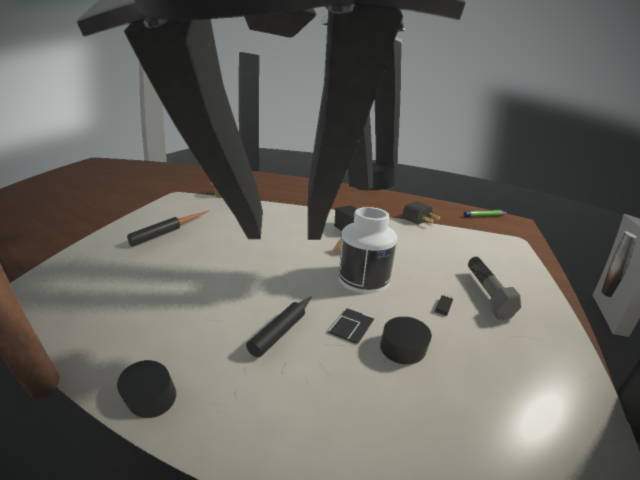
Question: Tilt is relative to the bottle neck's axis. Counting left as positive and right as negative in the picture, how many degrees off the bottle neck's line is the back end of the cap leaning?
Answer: 9°
